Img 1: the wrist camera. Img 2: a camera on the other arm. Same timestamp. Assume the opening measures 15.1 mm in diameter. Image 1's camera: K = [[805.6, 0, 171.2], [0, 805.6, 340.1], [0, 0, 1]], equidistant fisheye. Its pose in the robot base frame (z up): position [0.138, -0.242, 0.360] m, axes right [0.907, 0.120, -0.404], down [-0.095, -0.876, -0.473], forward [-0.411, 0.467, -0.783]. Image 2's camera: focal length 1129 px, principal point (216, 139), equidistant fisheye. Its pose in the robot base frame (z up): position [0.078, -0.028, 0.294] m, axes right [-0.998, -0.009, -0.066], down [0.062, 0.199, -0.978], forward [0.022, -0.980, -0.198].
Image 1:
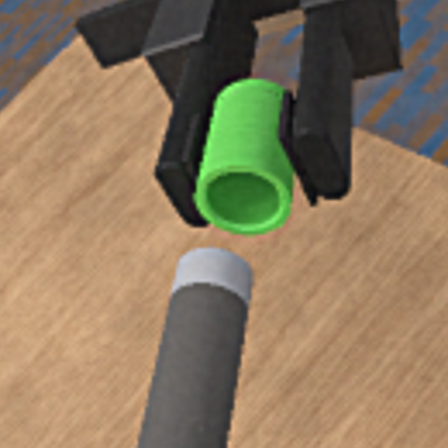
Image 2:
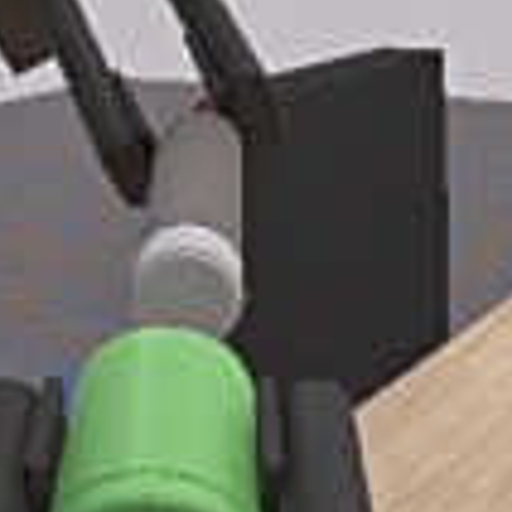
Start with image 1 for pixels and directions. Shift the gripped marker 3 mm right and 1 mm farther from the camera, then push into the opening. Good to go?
Yes. It's already straight, so go ahead.
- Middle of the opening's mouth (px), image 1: (243, 201)
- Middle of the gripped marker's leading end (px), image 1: (216, 269)
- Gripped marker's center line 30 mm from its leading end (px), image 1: (189, 410)
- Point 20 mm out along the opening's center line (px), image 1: (230, 276)
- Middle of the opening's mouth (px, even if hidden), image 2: (164, 404)
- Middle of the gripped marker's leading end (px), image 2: (185, 301)
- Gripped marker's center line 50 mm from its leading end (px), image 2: (198, 168)
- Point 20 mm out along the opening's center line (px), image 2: (171, 318)
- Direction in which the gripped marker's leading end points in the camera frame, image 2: [-0.02, 0.31, -0.95]
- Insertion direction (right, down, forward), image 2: [0.00, 0.33, -0.94]
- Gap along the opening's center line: 20 mm
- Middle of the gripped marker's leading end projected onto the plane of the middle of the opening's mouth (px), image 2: (181, 386)
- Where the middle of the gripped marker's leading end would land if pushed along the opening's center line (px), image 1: (230, 195)
